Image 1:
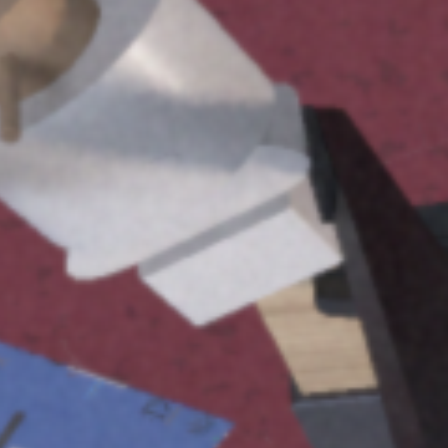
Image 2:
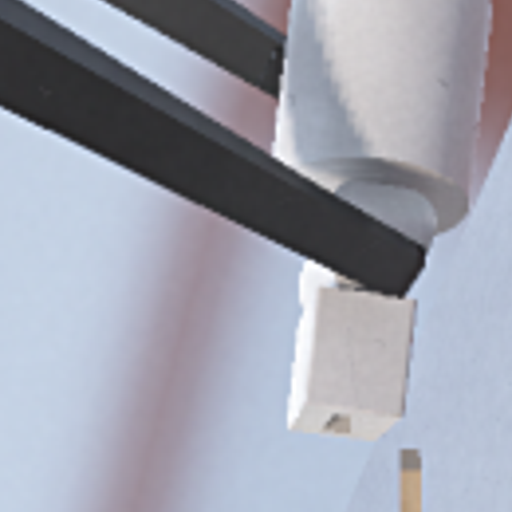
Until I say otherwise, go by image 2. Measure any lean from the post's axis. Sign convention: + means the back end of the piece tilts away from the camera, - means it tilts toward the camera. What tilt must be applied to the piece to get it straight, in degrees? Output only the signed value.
-18
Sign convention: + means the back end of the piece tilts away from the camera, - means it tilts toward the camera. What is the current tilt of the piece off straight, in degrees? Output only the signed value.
+18
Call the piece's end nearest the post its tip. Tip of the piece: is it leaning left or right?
Left.
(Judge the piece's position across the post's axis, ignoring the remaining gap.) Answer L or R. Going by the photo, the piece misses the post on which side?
L
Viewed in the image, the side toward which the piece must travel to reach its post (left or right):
Right
